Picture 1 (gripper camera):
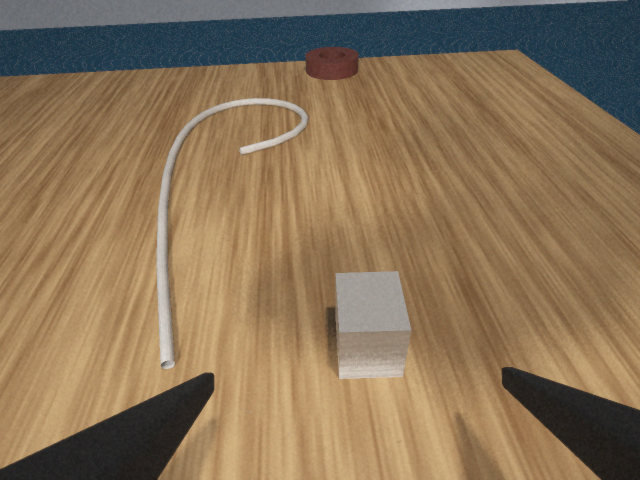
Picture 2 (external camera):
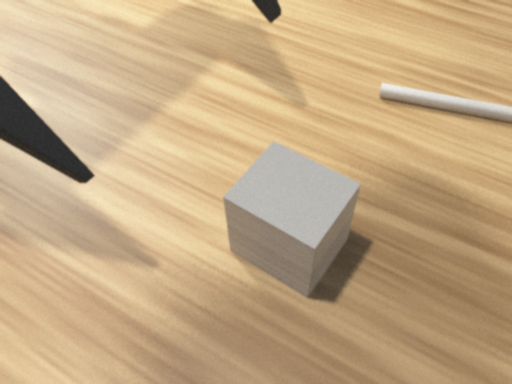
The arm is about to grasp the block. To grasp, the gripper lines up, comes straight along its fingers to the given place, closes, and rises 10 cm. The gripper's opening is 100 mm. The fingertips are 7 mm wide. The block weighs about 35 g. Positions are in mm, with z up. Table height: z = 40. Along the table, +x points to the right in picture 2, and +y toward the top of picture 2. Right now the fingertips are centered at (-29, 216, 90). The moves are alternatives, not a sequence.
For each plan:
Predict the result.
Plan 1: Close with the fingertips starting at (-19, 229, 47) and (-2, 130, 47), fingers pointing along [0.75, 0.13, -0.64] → It slips out as the fingers close.
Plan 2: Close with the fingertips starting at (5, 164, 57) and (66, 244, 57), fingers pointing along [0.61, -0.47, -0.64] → A finger hits the block on the way in.
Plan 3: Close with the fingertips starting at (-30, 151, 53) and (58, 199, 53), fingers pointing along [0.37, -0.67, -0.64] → It's held firmly, and lifts cleanly.
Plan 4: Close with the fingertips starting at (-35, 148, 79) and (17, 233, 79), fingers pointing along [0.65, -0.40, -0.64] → The fingers miss it, and close on air.
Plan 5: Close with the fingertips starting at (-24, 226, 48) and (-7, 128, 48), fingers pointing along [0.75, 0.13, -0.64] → It slips out as the fingers close.
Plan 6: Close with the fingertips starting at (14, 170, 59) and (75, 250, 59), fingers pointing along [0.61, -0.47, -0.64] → A finger hits the block on the way in.
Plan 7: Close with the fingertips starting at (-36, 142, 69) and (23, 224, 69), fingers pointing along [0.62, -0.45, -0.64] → It's held firmly, and lifts cleanly.
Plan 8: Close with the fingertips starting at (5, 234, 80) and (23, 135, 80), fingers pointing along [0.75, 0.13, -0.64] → The fingers miss it, and close on air.
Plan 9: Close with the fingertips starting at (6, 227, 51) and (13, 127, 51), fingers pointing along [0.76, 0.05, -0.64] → It's held firmly, and lifts cleanly.
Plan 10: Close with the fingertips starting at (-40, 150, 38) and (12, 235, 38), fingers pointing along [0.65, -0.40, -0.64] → A finger hits the table on the way in.
